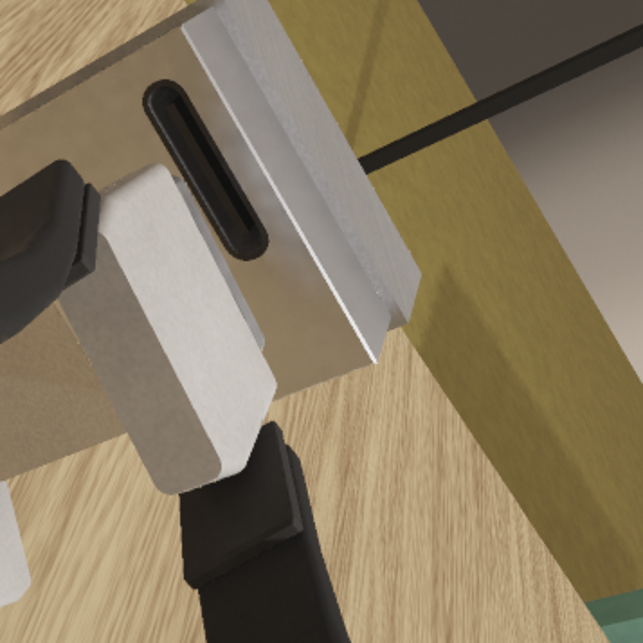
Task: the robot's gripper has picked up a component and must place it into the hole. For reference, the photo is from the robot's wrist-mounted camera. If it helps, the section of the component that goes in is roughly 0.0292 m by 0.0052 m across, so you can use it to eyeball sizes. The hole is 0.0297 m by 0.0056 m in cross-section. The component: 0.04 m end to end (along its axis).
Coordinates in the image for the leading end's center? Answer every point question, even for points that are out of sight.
(209, 266)
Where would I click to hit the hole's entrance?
(205, 171)
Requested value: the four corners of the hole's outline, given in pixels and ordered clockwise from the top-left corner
(142, 97), (172, 80), (268, 245), (238, 258)
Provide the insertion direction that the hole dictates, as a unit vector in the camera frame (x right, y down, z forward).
[0.31, -0.31, 0.90]
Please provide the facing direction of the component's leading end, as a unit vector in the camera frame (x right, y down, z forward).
[0.23, -0.17, 0.96]
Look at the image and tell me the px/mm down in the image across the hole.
6.1
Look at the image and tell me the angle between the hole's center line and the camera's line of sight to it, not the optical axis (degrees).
26°
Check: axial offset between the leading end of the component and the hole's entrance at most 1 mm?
No
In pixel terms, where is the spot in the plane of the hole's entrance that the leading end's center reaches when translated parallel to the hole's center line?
(232, 235)
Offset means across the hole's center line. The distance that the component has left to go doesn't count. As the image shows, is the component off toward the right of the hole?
Yes
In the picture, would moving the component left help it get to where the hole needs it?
Yes
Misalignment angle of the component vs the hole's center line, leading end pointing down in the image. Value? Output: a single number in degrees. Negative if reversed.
9
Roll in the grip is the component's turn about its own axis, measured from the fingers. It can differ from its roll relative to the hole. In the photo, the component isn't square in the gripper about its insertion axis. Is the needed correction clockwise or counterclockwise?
Counterclockwise
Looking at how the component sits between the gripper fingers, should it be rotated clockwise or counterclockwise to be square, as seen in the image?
Counterclockwise
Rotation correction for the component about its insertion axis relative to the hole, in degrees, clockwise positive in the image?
-2
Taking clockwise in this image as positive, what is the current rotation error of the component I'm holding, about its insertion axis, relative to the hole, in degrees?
+2°
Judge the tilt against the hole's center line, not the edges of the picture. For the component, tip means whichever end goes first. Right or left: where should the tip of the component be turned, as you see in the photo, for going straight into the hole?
right
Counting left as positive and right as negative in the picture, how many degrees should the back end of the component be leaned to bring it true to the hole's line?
4°
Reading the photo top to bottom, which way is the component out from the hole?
Toward the bottom
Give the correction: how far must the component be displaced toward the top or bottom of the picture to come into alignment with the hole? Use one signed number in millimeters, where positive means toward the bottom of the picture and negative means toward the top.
-10.0 mm
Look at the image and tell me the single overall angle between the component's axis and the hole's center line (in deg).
10°
